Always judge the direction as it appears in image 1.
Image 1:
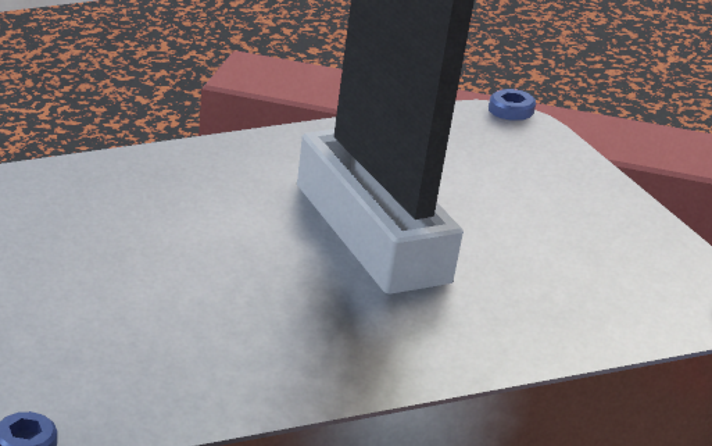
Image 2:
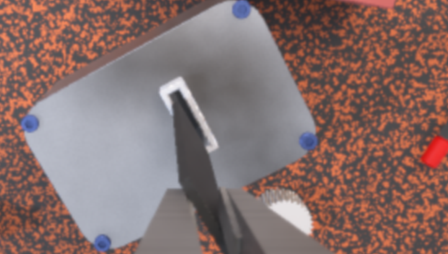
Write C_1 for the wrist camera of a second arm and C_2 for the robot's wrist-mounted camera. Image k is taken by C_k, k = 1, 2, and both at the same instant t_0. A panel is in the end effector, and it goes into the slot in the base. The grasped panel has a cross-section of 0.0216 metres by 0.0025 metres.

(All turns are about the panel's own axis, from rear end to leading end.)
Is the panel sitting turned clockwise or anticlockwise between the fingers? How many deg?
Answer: Anticlockwise, 30.8°
